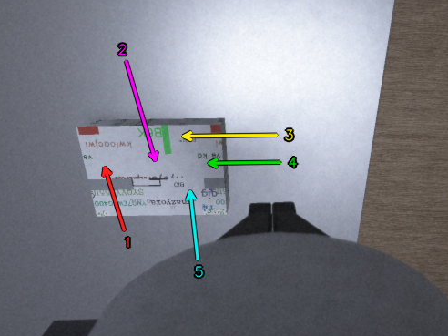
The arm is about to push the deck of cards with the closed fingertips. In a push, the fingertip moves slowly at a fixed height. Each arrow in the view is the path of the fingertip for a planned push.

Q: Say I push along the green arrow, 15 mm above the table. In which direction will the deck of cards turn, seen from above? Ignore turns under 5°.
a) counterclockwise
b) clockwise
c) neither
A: c
